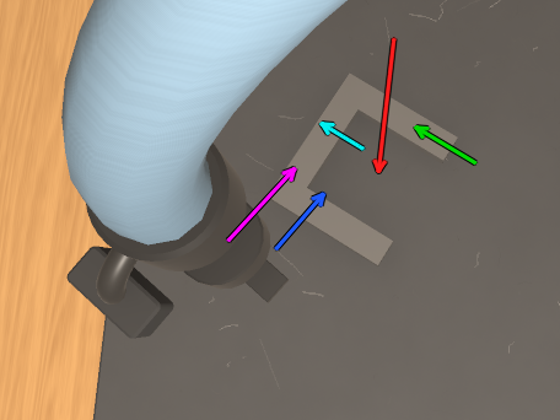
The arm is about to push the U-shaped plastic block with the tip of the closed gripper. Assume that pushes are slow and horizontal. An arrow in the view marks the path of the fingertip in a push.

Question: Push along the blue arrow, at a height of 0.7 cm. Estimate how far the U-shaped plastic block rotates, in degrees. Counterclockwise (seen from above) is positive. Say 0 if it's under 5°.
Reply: 0
